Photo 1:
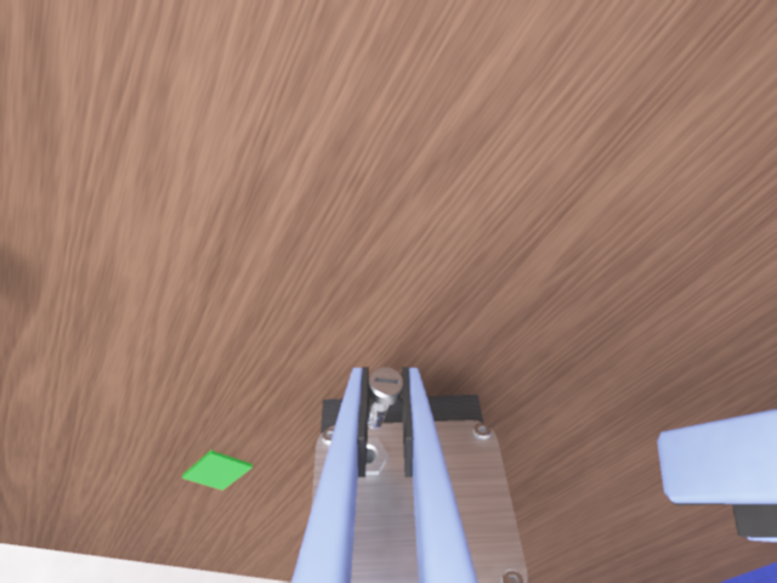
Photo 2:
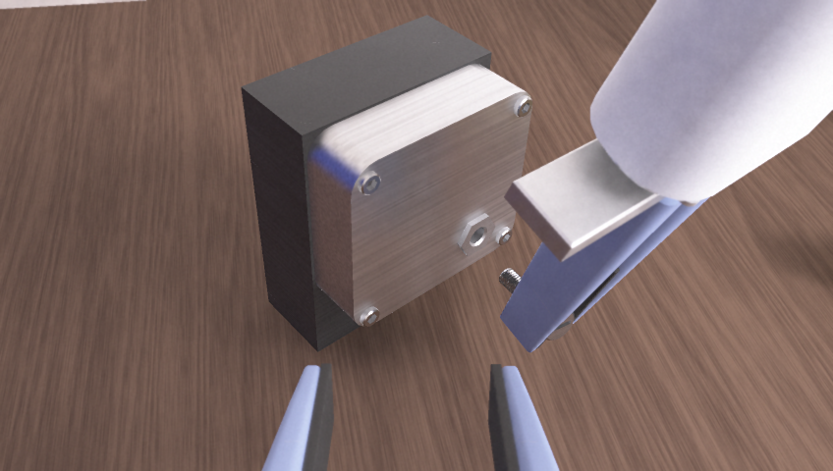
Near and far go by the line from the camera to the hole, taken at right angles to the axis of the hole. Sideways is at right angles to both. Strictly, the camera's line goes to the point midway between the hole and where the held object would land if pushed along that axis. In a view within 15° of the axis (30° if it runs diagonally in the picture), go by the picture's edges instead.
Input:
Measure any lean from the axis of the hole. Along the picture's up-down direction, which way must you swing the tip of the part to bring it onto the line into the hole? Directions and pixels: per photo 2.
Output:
Downward
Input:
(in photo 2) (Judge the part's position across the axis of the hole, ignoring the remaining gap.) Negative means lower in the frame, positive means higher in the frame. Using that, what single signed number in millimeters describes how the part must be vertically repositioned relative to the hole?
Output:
+4.6 mm
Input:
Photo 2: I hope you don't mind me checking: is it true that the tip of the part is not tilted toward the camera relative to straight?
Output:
Yes
